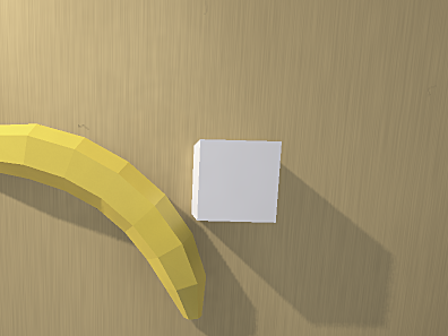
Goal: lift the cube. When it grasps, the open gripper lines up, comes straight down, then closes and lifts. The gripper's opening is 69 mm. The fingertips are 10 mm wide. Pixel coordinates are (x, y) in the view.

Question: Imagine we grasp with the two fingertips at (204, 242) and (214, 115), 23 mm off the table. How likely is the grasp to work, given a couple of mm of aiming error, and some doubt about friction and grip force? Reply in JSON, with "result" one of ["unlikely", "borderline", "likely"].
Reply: {"result": "likely"}
